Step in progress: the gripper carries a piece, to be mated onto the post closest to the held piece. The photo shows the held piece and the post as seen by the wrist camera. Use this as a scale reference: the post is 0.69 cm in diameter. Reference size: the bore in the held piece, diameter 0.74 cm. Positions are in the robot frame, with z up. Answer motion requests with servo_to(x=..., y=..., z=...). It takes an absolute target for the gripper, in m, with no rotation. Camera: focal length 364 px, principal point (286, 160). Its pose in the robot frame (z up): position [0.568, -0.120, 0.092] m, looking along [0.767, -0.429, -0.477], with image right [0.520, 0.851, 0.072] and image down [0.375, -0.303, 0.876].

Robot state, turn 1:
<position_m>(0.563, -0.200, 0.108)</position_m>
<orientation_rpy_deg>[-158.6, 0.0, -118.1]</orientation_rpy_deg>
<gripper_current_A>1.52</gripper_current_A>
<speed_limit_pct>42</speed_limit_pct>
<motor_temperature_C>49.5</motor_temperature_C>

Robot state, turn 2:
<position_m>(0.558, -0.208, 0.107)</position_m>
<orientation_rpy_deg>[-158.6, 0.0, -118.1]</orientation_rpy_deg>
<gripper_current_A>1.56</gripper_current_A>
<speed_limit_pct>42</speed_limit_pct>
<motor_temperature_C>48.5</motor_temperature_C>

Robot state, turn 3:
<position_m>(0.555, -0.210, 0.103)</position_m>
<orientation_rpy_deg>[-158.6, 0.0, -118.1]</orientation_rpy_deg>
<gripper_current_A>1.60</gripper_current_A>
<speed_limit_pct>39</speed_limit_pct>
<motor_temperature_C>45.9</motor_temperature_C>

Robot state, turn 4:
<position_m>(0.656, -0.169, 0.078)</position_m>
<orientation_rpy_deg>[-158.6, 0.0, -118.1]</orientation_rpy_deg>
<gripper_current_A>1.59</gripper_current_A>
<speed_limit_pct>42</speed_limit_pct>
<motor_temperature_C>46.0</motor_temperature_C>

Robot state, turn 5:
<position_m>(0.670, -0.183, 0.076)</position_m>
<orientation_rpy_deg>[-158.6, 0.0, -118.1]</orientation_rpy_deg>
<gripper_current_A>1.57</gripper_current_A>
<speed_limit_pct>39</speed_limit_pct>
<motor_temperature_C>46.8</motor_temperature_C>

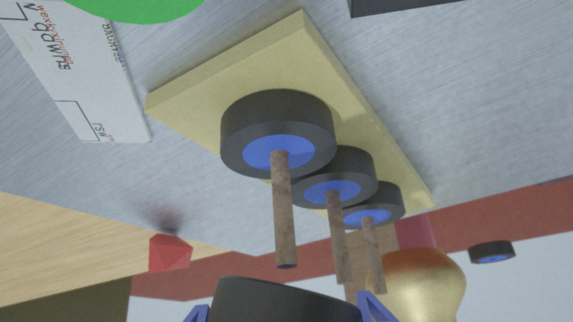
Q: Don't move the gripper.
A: servo_to(x=0.670, y=-0.183, z=0.076)
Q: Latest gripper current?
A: 1.57 A
